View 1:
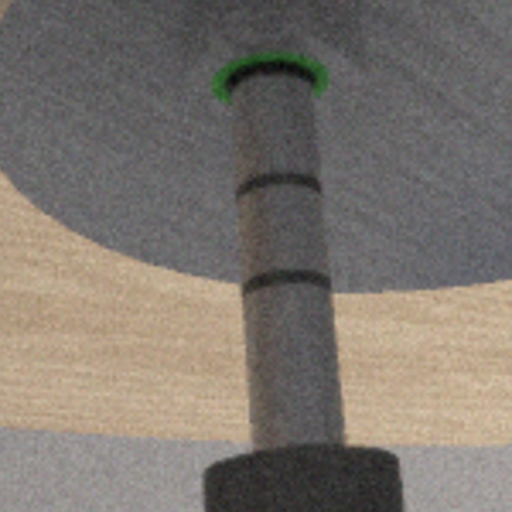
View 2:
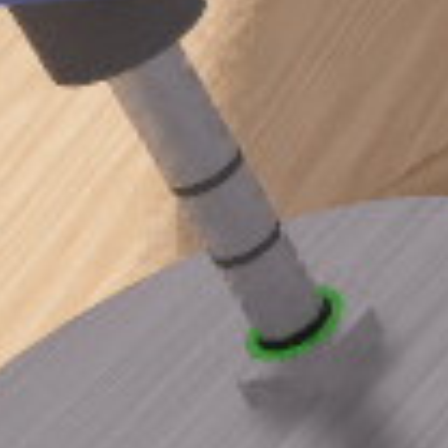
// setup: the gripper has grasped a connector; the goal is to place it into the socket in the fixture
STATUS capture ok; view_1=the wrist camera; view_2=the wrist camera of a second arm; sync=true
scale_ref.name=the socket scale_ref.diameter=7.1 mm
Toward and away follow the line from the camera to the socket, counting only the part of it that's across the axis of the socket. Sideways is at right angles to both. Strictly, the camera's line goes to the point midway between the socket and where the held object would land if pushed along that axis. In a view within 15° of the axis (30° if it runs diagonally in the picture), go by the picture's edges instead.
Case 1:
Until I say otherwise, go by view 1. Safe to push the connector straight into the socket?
Yes. It's lined up and straight, so push it straight in.
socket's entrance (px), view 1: (270, 82)
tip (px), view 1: (270, 84)
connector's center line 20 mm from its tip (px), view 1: (289, 332)
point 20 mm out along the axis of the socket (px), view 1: (289, 330)
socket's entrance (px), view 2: (293, 322)
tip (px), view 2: (293, 321)
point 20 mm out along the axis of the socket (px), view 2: (188, 139)
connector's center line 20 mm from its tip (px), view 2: (187, 138)
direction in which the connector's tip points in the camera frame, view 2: [0.36, 0.83, 0.43]
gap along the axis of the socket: 0 mm
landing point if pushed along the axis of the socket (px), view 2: (293, 322)
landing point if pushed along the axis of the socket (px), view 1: (270, 82)
